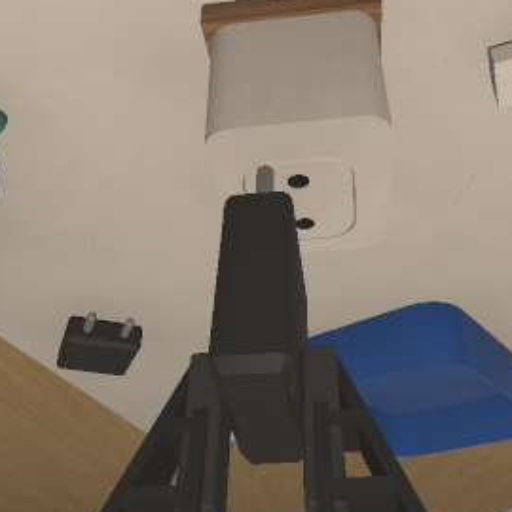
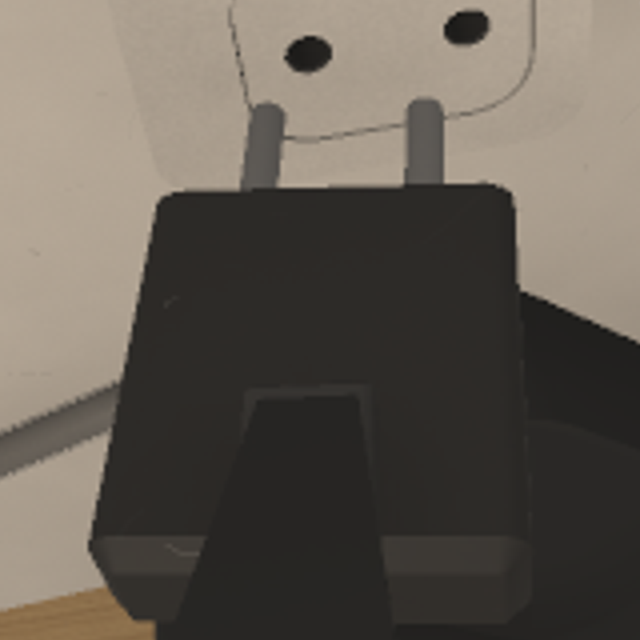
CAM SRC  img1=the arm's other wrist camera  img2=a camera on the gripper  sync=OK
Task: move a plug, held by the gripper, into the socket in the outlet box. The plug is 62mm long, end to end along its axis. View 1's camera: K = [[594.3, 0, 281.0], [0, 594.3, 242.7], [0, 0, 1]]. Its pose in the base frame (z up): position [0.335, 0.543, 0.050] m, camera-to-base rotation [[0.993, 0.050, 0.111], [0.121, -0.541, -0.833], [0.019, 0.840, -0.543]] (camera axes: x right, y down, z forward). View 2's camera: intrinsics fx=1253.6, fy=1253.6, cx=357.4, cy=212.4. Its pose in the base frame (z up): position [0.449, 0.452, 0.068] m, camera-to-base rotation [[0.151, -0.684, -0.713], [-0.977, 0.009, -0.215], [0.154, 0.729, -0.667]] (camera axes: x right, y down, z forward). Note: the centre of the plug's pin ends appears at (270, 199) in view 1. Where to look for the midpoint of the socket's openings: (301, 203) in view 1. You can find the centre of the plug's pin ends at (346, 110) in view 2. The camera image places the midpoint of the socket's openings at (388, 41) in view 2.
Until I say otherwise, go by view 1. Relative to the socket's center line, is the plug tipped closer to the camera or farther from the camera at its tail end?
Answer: closer
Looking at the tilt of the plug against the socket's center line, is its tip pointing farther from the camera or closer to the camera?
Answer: farther
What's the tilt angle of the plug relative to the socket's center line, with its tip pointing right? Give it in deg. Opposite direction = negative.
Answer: 1
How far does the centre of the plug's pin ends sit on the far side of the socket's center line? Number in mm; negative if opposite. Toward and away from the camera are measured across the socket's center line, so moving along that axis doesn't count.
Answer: -5.3
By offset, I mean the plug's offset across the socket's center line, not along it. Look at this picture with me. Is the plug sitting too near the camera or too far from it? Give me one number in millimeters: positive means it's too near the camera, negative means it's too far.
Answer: +5.3 mm
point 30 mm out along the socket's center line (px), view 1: (306, 304)
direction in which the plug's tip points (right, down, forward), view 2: [0.04, -0.75, 0.66]
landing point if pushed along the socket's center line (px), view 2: (343, 97)
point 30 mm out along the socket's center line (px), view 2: (438, 229)
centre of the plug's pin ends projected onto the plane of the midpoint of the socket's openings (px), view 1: (270, 192)
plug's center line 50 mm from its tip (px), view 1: (265, 367)
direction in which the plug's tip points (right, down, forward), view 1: [0.01, -0.72, 0.70]
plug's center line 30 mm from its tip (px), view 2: (332, 308)
